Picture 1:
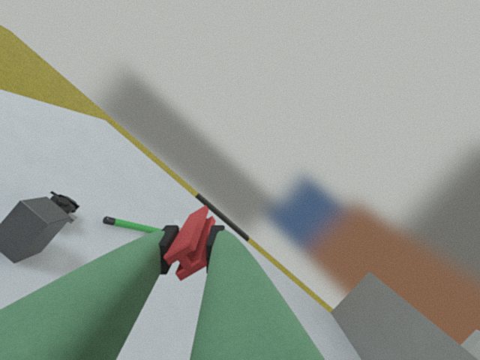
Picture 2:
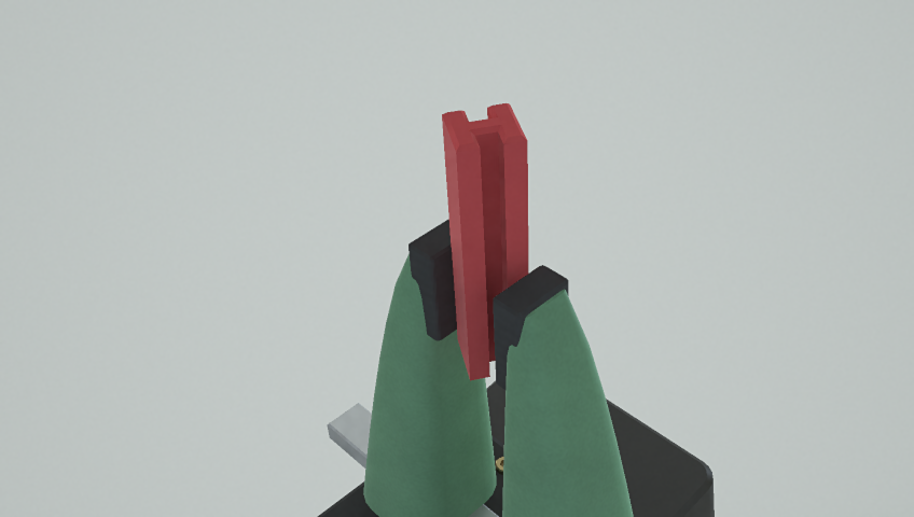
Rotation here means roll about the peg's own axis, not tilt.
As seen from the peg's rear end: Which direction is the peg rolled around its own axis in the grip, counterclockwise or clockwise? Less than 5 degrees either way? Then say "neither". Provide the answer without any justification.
counterclockwise
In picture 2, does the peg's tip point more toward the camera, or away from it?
toward
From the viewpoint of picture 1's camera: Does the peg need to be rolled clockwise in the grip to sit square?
yes
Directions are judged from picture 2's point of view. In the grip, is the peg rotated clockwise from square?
yes
